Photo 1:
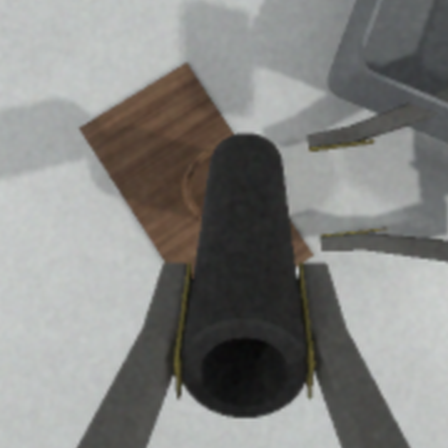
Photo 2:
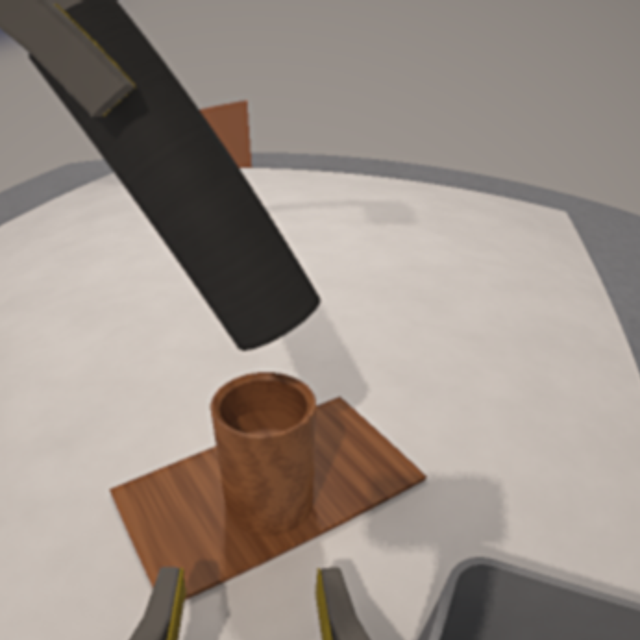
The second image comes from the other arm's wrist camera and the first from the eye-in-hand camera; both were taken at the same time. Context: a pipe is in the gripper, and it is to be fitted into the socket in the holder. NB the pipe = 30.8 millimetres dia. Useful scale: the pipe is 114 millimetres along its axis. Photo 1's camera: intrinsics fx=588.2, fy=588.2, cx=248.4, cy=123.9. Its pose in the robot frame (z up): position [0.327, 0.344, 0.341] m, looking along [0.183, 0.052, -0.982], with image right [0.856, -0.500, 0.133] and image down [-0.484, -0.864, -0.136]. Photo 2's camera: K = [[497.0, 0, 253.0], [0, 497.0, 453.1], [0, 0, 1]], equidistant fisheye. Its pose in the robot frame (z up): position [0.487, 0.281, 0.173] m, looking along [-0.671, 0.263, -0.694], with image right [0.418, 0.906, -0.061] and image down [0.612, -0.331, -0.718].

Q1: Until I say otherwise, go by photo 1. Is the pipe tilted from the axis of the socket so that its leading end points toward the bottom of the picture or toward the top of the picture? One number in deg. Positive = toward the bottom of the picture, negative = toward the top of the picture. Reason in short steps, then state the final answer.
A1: Leading end at [246, 166]
50 mm back along its center line: [245, 229]
If it were straight, that would be at [265, 156]
The difference has a component of 72.7 px toward the bottom of the picture
At about 2.98 px/mm, that's 72.7 / 2.98 = 24.4 mm
Its rear end leans asin(24.4 / 50) = 29° that way, so its leading end points toward the top of the picture
Final answer: -29

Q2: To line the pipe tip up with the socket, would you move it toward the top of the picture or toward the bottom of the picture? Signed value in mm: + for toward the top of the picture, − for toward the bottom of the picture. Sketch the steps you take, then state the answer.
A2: Leading end at [246, 166], socket at [225, 186]
Gap along the axis ≈ 36.4 mm
Pushed straight in, it lands at [236, 171]
Its miss has a component of 14.8 px toward the top of the picture
Scale that way ≈ 2.1 px/mm
Offset = 14.8 / 2.1 = 7.0 mm
Final answer: -7.0

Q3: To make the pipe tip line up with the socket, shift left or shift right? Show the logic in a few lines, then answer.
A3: Leading end at [246, 166], socket at [225, 186]
Gap along the axis ≈ 36.4 mm
Pushed straight in, it lands at [236, 171]
Its miss has a component of 11.0 px right
Scale that way ≈ 2.08 px/mm
Offset = 11.0 / 2.08 = 5.3 mm
Final answer: left

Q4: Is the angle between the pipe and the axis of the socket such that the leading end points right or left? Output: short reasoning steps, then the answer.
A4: Leading end at [246, 166]
50 mm back along its center line: [245, 229]
If it were straight, that would be at [265, 156]
The difference has a component of 17.0 px left
At about 2.93 px/mm, that's 17.0 / 2.93 = 5.8 mm
Its rear end leans asin(5.8 / 50) = 7° that way, so its leading end points right
Final answer: right
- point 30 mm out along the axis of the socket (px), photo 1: [232, 184]
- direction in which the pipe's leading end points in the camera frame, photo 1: [0.00, -0.36, 0.93]
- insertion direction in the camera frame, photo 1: [-0.13, 0.14, 0.98]
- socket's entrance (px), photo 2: [263, 401]
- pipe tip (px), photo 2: [278, 321]
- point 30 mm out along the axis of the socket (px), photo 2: [258, 330]
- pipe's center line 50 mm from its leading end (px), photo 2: [189, 187]
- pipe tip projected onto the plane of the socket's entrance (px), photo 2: [281, 410]
